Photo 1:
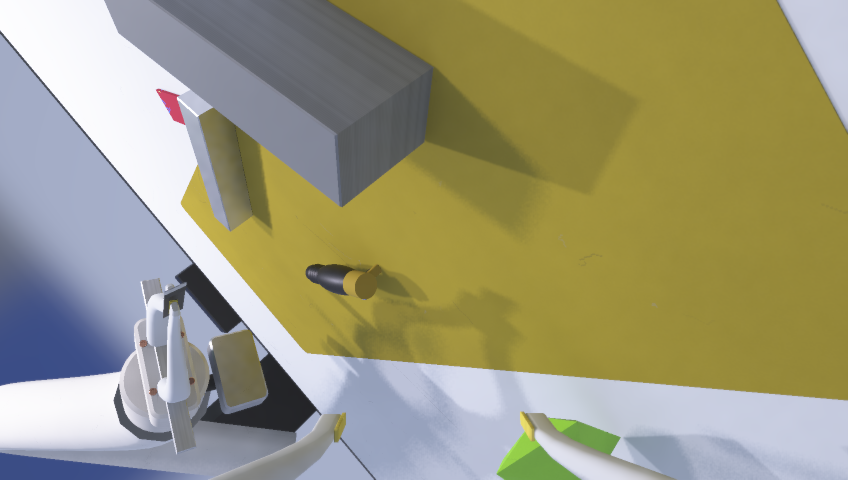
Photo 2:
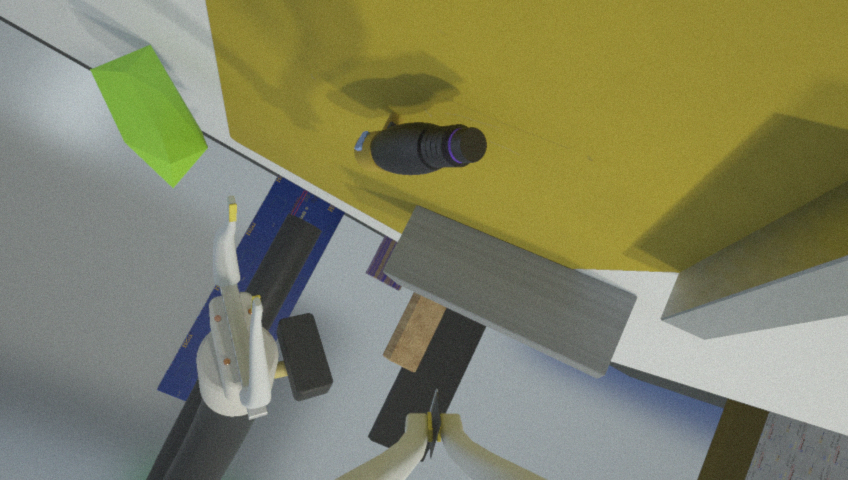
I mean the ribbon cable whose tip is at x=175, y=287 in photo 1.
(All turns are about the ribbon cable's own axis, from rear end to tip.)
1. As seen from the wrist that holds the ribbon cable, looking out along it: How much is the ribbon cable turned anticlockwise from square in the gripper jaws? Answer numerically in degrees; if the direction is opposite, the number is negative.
-16
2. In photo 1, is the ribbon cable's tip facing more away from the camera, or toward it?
Toward
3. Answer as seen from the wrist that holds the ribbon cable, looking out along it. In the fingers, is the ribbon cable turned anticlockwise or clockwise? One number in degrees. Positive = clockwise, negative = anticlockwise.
16
